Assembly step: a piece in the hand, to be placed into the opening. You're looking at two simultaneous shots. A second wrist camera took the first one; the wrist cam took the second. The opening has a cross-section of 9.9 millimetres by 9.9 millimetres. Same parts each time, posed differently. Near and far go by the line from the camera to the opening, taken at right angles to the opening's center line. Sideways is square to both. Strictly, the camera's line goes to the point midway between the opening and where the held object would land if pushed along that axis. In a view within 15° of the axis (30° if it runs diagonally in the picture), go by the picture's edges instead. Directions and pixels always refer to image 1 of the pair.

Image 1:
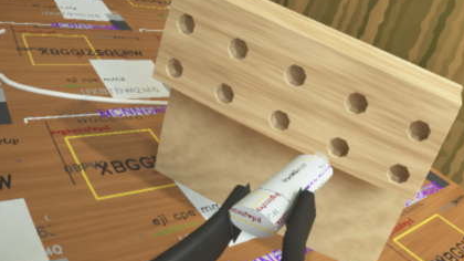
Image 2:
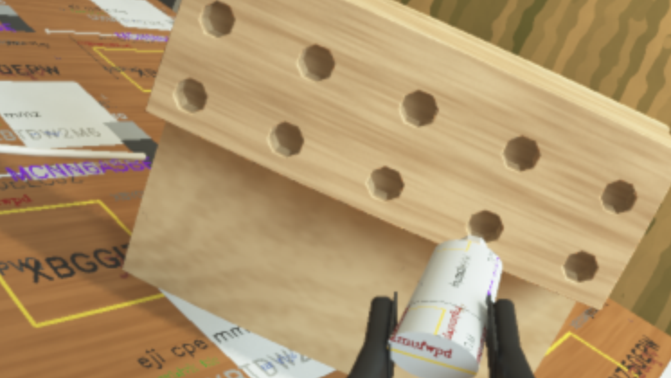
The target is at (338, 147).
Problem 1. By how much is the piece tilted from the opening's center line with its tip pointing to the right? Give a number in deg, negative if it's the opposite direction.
5.7
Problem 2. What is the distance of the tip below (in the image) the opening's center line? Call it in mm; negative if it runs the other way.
-2.0
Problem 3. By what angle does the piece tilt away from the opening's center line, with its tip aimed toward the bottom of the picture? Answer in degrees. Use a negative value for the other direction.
4.8
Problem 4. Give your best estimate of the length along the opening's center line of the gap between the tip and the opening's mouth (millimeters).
21.0 mm

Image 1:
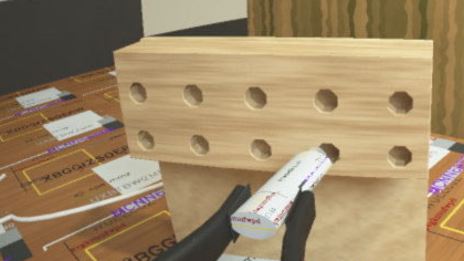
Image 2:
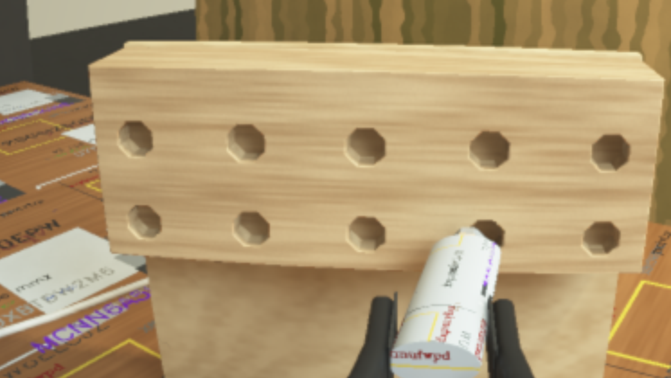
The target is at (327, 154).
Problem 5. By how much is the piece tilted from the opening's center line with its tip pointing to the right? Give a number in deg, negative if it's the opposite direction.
8.5
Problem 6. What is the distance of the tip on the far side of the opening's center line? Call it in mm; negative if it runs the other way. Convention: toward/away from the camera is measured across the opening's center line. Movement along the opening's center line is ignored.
2.2
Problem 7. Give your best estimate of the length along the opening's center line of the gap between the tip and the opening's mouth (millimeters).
2.1 mm

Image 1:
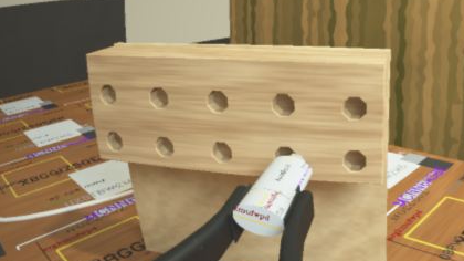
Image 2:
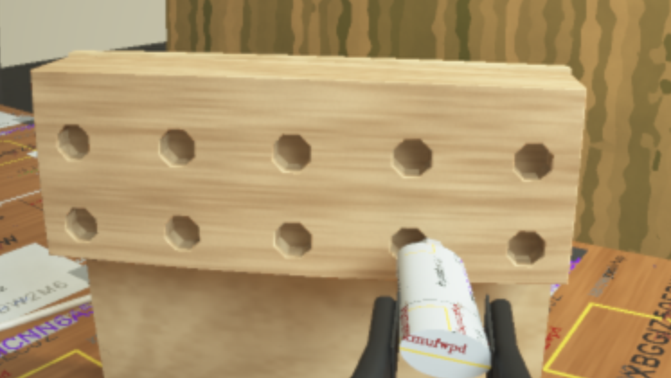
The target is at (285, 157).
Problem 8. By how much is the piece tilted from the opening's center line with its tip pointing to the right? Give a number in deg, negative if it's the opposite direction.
-2.7
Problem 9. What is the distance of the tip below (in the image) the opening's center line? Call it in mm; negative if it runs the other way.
1.2
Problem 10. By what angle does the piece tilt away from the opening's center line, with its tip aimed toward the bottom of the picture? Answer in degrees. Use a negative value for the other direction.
5.8
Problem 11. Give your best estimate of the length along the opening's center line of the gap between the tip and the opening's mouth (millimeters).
3.1 mm

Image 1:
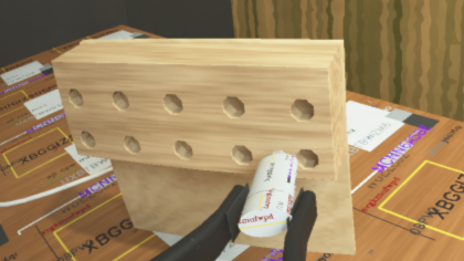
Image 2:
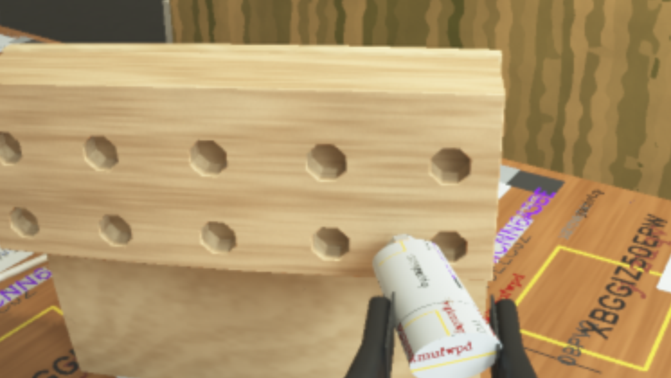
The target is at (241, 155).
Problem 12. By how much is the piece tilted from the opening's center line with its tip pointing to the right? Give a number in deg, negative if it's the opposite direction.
-3.1
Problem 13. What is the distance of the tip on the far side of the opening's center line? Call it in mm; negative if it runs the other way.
-11.4
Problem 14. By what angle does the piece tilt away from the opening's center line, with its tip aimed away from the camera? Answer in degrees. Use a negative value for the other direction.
18.3
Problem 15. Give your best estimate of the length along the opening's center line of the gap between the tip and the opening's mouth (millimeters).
3.0 mm

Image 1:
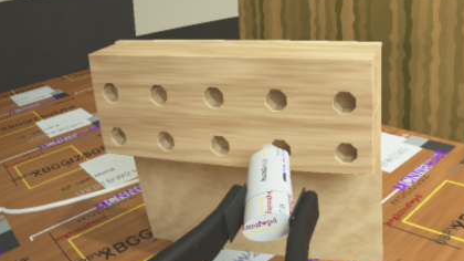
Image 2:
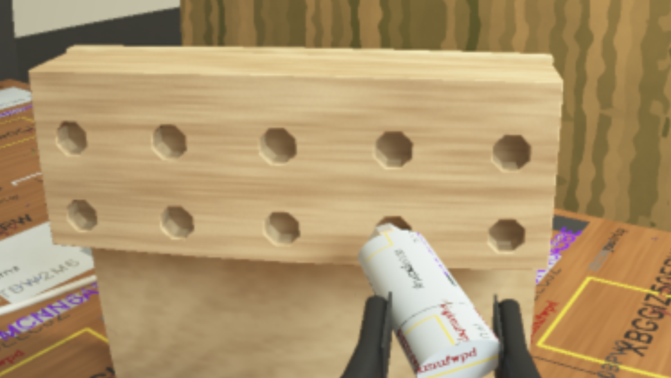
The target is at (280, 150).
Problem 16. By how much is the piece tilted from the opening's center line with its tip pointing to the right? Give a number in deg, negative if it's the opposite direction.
-12.8
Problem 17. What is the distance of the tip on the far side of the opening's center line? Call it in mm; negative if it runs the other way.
-2.5
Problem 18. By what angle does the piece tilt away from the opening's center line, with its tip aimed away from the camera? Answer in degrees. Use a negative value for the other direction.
12.5
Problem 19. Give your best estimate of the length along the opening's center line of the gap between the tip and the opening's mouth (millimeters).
12.1 mm

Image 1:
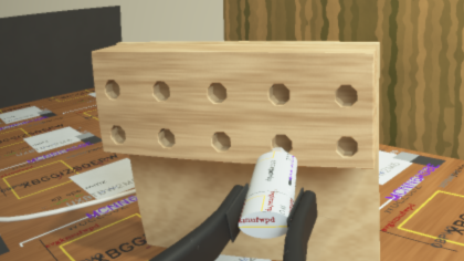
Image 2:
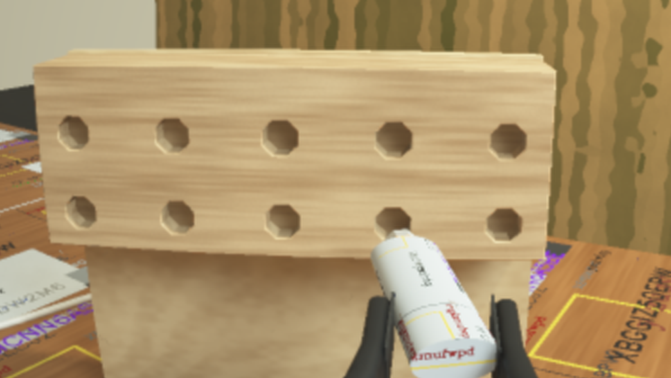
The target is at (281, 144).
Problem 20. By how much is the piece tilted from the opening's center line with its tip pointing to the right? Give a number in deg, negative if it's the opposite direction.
-10.6
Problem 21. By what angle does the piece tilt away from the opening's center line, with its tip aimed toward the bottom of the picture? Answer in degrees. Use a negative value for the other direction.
0.0
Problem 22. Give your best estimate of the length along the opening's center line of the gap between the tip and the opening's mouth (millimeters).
15.6 mm
